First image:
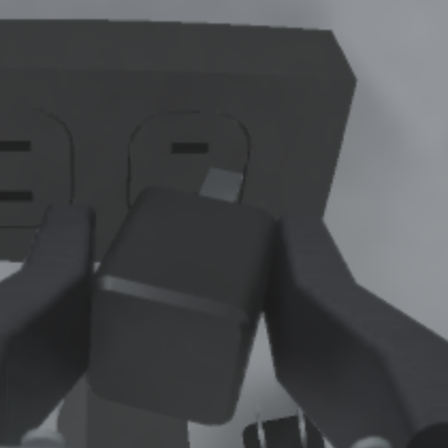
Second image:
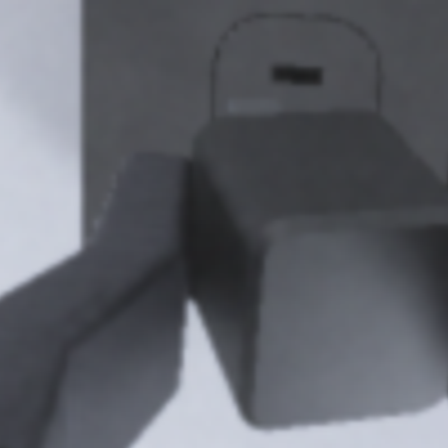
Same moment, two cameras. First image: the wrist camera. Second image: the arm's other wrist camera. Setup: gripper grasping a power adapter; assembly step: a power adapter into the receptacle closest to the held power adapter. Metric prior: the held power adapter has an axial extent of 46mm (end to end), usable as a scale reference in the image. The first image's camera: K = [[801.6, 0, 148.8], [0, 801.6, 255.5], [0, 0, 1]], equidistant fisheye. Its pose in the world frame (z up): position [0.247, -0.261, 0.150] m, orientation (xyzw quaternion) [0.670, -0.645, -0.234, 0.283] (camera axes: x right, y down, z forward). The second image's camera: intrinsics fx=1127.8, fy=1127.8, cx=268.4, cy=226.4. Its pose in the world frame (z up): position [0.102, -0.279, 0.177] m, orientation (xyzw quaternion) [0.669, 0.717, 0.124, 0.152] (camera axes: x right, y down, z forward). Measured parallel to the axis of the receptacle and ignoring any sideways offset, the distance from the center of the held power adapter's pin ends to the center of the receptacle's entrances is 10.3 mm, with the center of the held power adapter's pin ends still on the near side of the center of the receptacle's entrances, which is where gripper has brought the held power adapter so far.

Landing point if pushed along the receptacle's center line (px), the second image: (252, 124)
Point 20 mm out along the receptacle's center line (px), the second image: (288, 164)
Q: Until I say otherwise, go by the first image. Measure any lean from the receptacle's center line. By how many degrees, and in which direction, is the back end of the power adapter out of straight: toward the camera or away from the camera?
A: 10°, toward the camera
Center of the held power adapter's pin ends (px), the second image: (247, 146)
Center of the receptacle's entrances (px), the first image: (187, 173)
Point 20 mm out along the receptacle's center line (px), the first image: (196, 239)
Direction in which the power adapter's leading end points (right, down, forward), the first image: [0.27, -0.57, 0.77]
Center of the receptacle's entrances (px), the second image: (293, 118)
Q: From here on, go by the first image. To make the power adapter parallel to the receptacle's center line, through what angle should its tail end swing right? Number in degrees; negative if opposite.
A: 17
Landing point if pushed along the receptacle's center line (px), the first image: (216, 169)
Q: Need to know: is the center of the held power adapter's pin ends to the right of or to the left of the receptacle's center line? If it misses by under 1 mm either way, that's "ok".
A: Right
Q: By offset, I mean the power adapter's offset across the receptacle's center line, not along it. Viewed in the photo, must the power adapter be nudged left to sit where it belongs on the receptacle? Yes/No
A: Yes
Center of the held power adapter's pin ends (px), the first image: (222, 201)
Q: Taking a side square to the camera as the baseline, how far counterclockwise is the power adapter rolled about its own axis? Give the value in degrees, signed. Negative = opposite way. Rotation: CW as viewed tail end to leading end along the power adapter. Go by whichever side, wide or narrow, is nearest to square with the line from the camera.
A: 11
